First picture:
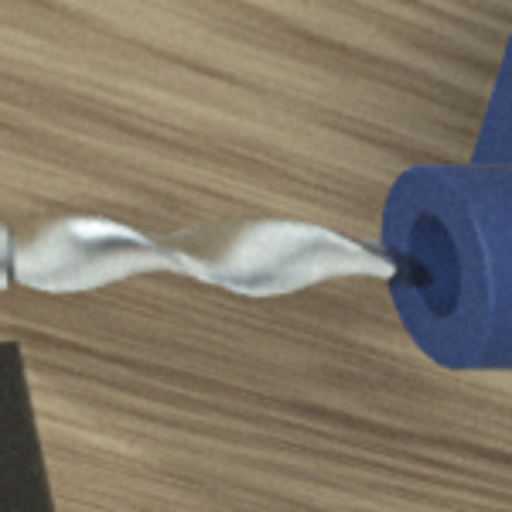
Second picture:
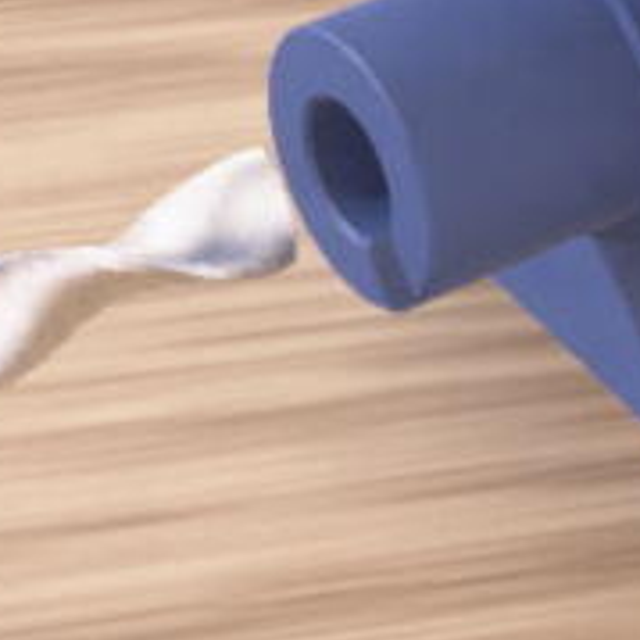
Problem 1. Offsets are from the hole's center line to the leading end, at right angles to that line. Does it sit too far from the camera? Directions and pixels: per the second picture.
Yes.
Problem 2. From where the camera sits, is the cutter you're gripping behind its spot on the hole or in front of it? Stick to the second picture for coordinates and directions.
Behind
